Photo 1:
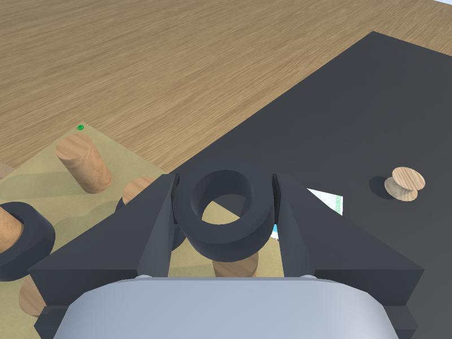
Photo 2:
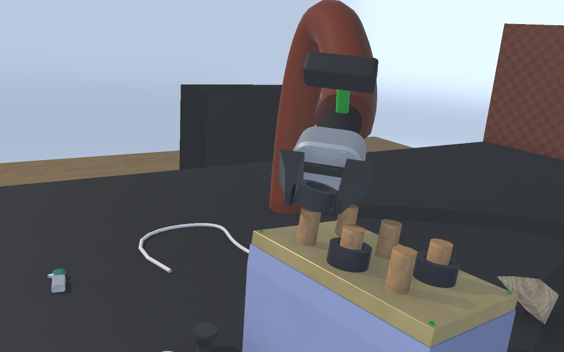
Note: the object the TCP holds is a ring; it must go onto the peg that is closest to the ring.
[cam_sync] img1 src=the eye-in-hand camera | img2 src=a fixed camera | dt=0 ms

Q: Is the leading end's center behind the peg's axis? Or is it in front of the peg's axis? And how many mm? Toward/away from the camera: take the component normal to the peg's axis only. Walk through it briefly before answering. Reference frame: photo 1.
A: Photo 1: leading end at [229, 218], peg at [235, 255]
Photo 2: leading end at [312, 204], peg at [311, 209]
Let g be the gap along the axis, d the offset away from photo 1's camera, and s the offset to the right in photo 1
s ≈ -1.4 mm
In photo 1 it looks 14.7 mm out along the axis: 0.35 g + 0.93 d + 0.02 s = 14.7
In photo 2 it looks 4.1 mm out along the axis: 0.97 g - 0.26 d + 0.02 s = 4.1
Solving: g = 7.7 mm, d = 12.9 mm
=> 12.9 mm behind
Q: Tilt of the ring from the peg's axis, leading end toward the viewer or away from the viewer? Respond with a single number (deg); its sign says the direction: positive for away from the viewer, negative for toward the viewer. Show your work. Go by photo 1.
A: Leading end at [229, 218]
10 mm back along its center line: [225, 205]
If it were straight, that would be at [228, 205]
The difference has a component of 0.2 px away from the viewer
At about 2.28 px/mm, that's 0.2 / 2.28 = 0.1 mm
Its back end leans asin(0.1 / 10) = 1° that way, so its leading end points toward the viewer
=> -1
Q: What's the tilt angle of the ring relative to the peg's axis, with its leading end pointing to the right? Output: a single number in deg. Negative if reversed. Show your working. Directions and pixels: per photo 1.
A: Leading end at [229, 218]
10 mm back along its center line: [225, 205]
If it were straight, that would be at [228, 205]
The difference has a component of 3.2 px to the left
At about 2.62 px/mm, that's 3.2 / 2.62 = 1.2 mm
Its back end leans asin(1.2 / 10) = 7° that way, so its leading end points to the right
=> 7
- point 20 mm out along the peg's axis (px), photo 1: [234, 234]
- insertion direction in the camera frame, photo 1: [0.04, 0.60, 0.80]
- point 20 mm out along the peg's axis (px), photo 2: [315, 188]
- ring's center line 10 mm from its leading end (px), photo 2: [315, 194]
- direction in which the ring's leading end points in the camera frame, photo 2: [-0.26, 0.94, 0.23]
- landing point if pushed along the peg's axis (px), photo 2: [311, 212]
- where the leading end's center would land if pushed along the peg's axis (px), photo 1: [229, 226]
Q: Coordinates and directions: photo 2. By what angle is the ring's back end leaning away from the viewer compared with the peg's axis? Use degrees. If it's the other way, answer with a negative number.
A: -1
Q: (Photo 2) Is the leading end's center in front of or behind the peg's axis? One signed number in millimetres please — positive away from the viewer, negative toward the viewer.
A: -12.9
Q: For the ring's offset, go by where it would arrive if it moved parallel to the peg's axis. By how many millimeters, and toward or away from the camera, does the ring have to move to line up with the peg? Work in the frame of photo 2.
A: 12.9 mm away from the camera.
